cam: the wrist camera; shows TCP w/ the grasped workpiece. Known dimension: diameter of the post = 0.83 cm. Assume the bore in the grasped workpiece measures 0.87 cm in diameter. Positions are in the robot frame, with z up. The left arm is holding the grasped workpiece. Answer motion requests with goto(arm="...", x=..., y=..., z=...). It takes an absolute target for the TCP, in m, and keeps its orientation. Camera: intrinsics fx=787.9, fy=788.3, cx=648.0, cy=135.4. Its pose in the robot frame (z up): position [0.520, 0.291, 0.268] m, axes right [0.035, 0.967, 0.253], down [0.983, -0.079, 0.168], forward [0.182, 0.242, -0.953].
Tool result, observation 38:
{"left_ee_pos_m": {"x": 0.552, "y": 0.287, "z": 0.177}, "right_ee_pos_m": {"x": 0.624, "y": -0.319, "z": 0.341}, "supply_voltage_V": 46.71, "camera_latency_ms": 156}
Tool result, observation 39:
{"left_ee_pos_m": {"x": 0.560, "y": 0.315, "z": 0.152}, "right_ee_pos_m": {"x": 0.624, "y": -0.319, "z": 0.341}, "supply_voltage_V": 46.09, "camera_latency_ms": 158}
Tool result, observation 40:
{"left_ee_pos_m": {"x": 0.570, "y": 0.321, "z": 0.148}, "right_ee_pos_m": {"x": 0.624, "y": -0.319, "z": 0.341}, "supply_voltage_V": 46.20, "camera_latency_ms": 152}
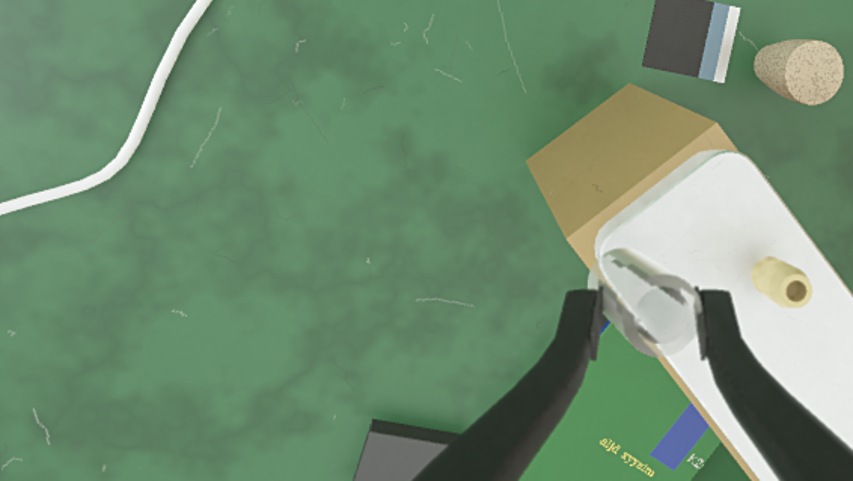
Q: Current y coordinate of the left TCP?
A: 0.321

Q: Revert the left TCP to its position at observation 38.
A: goto(arm="left", x=0.552, y=0.287, z=0.177)

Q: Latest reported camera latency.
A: 152 ms

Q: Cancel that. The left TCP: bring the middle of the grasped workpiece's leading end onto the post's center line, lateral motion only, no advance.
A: goto(arm="left", x=0.574, y=0.354, z=0.153)
